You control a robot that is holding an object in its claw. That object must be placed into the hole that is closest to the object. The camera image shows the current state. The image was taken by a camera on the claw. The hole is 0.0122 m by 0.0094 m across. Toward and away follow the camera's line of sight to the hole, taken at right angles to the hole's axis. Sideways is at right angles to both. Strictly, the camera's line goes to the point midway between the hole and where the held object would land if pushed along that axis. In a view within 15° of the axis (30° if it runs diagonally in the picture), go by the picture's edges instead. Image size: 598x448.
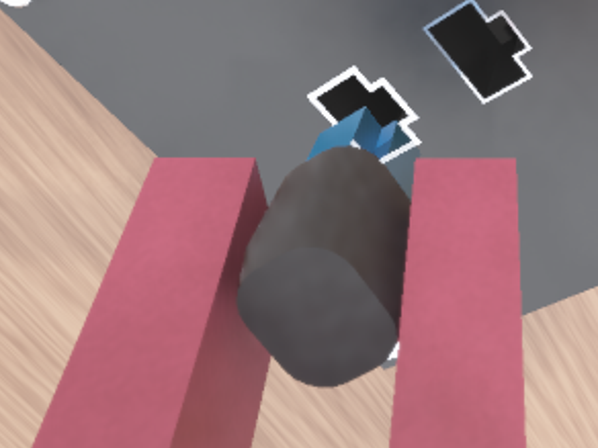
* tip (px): [371, 157]
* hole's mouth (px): [364, 119]
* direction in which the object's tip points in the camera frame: [0.00, -0.39, 0.92]
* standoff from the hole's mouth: 13 mm
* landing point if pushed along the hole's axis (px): [397, 101]
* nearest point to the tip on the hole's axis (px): [335, 175]
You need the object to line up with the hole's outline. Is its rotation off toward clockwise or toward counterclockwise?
It's off toward clockwise.
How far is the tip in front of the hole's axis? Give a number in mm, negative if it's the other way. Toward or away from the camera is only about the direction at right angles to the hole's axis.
5
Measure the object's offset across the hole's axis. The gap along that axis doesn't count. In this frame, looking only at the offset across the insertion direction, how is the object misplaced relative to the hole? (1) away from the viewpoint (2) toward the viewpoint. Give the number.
2
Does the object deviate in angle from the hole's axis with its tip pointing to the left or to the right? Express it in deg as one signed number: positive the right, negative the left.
-2.4
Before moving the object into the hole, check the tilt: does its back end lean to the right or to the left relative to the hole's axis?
right
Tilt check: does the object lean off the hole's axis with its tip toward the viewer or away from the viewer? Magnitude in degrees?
away, 16.3°
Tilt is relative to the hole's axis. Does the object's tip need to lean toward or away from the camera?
It needs to lean toward the camera.
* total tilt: 16.4°
